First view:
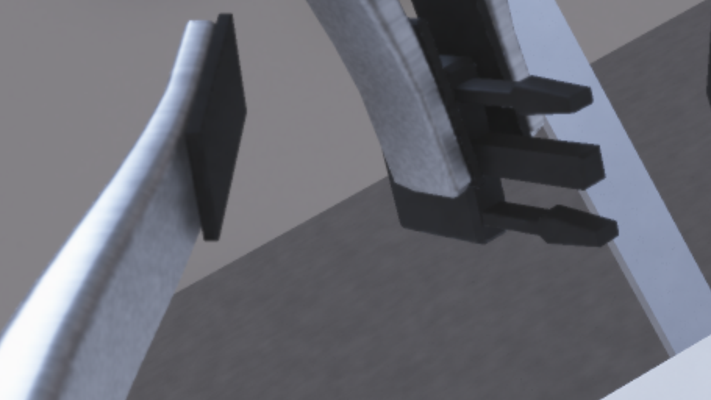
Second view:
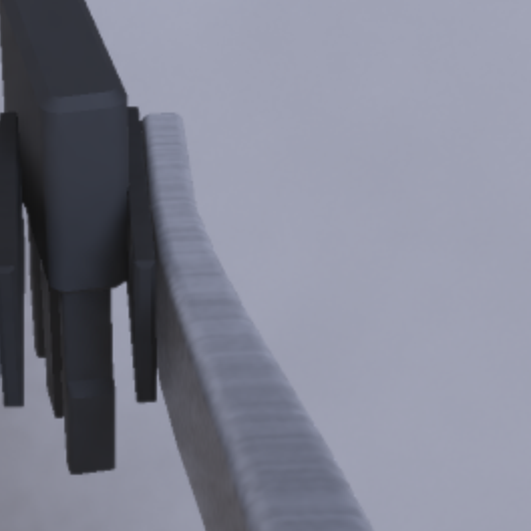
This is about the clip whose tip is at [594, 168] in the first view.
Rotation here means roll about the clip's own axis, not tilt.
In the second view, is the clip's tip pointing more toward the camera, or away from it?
Away

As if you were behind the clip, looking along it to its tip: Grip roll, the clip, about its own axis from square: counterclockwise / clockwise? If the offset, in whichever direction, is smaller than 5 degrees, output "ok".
Counterclockwise
